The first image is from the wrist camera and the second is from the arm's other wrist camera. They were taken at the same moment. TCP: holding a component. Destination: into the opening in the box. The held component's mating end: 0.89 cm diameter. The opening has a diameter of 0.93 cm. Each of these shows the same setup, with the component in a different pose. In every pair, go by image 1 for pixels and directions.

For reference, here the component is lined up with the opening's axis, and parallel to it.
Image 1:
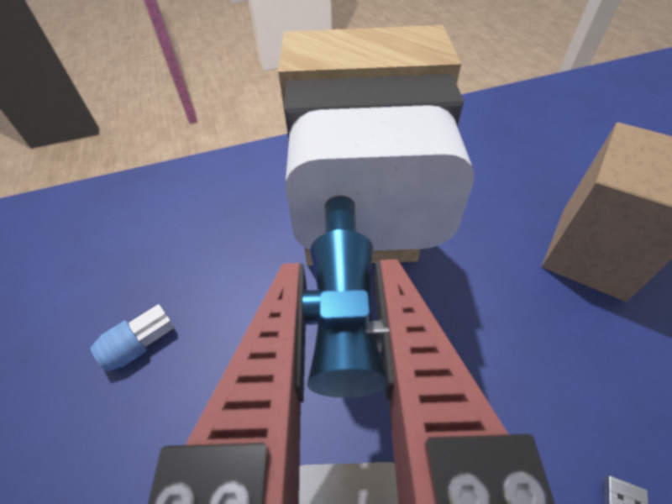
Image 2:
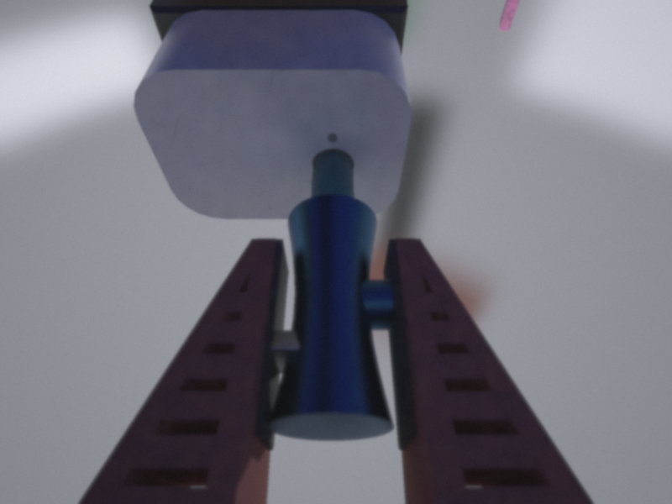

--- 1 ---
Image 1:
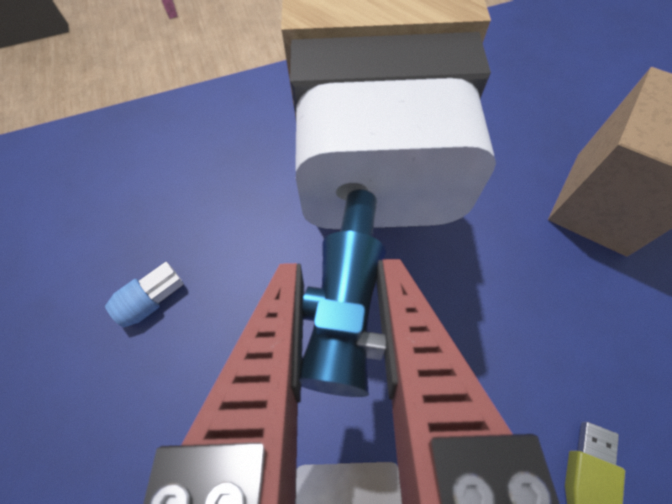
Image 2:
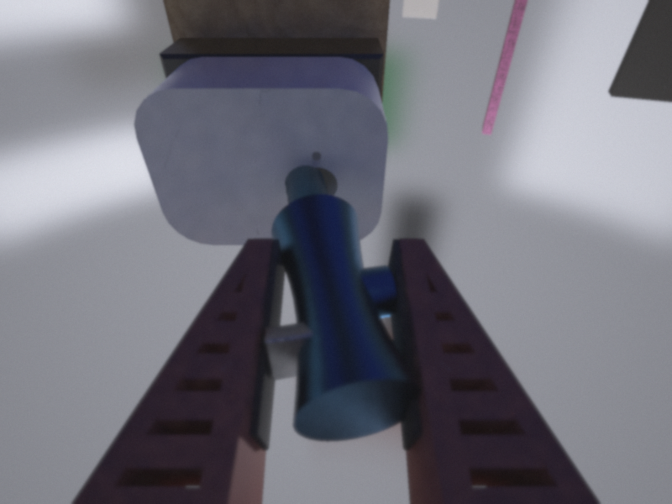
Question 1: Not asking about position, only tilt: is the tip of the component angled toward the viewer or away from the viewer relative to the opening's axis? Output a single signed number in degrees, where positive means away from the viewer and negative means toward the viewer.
+5

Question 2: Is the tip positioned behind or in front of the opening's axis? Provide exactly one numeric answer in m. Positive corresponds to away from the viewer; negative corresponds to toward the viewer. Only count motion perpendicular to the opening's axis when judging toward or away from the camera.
+0.002
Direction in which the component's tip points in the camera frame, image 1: [0.16, -0.86, 0.48]

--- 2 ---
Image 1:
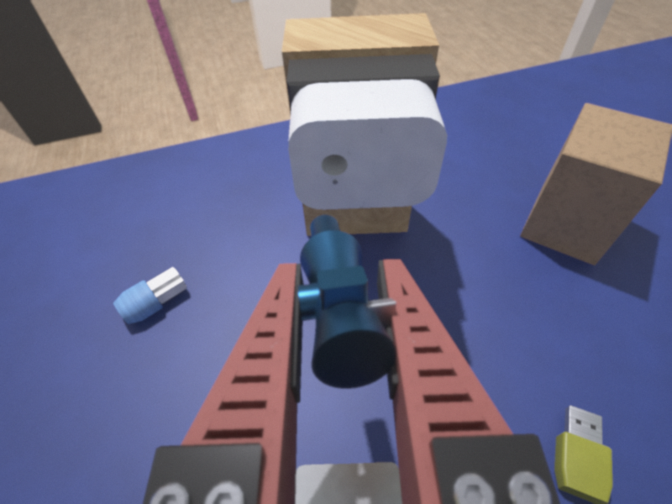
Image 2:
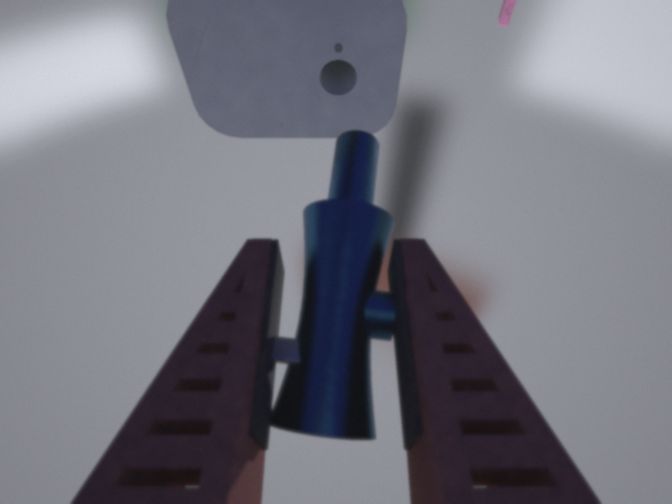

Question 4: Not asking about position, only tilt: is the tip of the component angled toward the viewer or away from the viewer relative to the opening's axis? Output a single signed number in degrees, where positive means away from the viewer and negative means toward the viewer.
+17

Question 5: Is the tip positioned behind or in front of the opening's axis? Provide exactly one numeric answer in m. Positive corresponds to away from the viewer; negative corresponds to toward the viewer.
+0.002
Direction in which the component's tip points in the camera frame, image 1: [-0.14, -0.55, 0.82]
